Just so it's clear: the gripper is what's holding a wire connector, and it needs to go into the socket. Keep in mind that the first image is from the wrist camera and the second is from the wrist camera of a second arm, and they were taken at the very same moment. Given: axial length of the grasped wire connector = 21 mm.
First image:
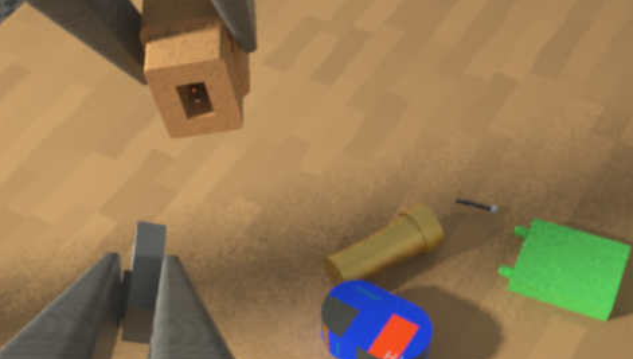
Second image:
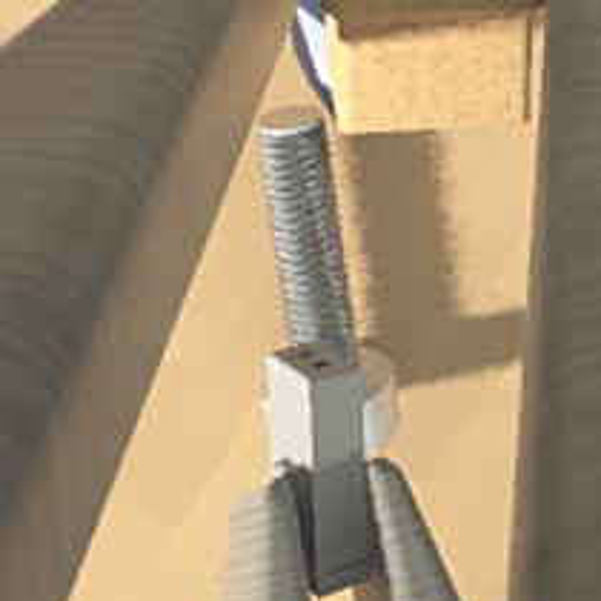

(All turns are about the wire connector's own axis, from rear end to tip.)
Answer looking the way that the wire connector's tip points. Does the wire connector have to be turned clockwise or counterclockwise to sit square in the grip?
counterclockwise
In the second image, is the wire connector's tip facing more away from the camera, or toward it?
toward
